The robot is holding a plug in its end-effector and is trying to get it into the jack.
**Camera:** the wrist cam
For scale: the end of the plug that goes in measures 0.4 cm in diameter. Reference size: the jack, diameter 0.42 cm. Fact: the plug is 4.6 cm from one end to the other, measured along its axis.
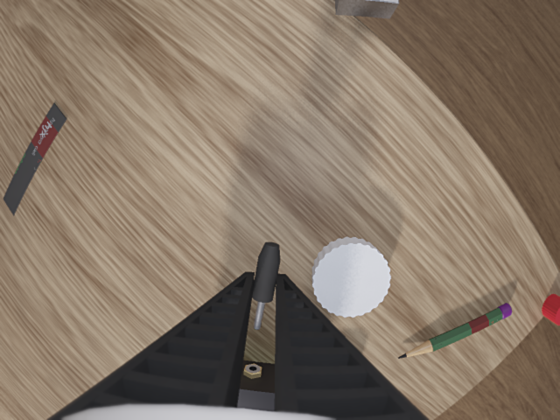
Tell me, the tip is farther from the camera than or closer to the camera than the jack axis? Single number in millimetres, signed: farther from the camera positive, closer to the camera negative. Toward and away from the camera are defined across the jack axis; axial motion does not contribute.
2.3
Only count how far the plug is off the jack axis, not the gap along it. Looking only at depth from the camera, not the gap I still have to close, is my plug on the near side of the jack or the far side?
It's on the far side.
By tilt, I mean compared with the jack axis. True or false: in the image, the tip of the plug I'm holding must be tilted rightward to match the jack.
True
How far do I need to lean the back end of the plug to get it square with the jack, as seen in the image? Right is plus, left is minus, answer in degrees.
-6°
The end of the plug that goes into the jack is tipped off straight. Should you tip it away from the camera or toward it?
toward
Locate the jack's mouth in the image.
(253, 368)
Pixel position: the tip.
(256, 328)
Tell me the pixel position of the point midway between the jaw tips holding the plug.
(265, 279)
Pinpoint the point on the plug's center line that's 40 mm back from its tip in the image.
(270, 255)
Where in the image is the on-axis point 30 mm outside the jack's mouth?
(255, 320)
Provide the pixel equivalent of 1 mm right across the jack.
1.9
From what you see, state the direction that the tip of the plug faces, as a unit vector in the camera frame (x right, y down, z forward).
[-0.18, 0.97, 0.19]
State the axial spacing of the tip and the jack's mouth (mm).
24.3 mm
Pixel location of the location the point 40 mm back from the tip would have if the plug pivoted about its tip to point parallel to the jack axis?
(261, 253)
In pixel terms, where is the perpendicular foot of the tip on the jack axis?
(255, 330)
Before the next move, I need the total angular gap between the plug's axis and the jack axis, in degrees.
6 degrees
